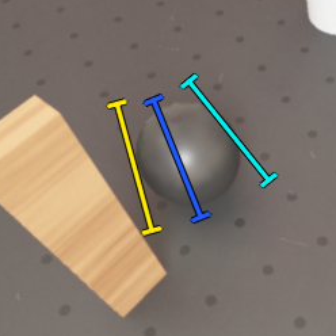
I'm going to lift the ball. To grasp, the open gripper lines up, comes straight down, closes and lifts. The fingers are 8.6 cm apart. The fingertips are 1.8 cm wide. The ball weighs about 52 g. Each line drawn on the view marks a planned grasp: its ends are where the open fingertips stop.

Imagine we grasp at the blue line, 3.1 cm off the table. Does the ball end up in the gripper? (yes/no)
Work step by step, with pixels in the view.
Open fingertips: (153, 100) and (200, 217)
Way in: clear.
The fingers overlap it by 2.4 cm from their tips.
Width at the pads: 5.3 cm
Once gripped, the pads press on it about 10° from head-on.
Weight: about 52 g
Center of mass: (189, 154), 0.7 cm horizontally from the middle of where it's gripped
The pads can hold that.
Answer: yes
